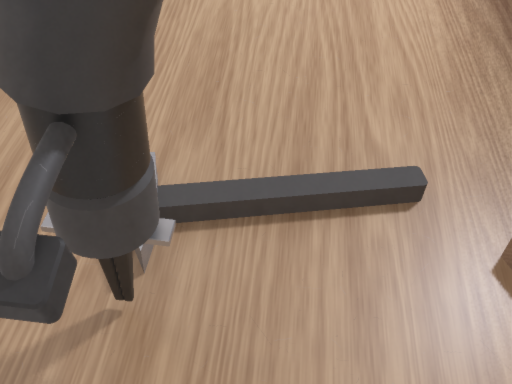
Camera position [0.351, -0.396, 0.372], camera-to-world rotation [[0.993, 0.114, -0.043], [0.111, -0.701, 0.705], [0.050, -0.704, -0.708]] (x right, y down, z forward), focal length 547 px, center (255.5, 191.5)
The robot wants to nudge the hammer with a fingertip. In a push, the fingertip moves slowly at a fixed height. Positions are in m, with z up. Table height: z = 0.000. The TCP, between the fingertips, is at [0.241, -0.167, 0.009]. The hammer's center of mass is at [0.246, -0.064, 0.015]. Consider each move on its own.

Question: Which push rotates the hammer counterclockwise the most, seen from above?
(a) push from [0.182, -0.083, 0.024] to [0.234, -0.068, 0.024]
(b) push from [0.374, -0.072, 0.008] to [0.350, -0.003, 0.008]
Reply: (b)

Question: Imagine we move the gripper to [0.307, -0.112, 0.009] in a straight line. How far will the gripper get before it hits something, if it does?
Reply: All the way

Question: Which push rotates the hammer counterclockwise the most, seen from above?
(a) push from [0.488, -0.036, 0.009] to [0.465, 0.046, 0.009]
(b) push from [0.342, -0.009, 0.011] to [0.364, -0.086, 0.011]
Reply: (a)

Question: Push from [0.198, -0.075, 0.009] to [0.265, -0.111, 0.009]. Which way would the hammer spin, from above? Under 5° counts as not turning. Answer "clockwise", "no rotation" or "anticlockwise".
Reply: anticlockwise

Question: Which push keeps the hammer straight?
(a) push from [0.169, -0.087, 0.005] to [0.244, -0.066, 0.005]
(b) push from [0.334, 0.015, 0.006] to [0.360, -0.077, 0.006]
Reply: (a)

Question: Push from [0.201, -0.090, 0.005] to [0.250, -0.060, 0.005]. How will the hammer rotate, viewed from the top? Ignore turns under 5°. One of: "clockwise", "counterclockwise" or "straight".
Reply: straight

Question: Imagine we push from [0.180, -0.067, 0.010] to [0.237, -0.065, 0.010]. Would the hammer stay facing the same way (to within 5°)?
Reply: Yes

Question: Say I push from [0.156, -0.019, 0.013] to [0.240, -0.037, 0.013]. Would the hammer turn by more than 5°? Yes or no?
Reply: Yes

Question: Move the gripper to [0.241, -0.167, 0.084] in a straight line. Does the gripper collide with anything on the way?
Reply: No

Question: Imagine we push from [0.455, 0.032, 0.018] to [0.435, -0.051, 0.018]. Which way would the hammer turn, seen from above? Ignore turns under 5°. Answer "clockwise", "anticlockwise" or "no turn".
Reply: clockwise

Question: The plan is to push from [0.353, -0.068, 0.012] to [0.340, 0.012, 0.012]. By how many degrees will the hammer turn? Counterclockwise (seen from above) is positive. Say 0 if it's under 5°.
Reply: 31

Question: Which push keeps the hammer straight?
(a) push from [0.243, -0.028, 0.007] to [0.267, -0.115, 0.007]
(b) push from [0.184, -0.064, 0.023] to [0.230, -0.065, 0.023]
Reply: (b)
